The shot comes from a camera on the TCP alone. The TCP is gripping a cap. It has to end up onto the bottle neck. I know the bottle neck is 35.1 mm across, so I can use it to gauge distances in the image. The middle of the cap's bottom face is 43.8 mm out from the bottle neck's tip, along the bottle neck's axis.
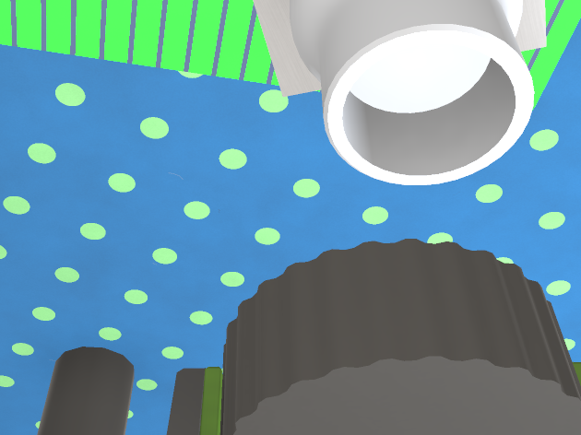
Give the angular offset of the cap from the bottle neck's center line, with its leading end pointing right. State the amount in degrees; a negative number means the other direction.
-1
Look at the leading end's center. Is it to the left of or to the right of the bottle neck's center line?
left
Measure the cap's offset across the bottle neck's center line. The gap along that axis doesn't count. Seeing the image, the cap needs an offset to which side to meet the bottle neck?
The right
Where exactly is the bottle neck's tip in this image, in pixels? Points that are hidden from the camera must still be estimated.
[428, 114]
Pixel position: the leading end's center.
[387, 348]
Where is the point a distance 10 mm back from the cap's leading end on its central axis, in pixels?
[399, 424]
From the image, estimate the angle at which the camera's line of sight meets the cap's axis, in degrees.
57
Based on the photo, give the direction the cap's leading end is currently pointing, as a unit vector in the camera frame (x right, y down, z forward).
[-0.02, -0.63, 0.78]
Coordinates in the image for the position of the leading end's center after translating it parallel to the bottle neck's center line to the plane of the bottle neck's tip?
[359, 120]
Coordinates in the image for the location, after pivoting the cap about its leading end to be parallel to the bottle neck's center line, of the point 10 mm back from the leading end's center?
[397, 424]
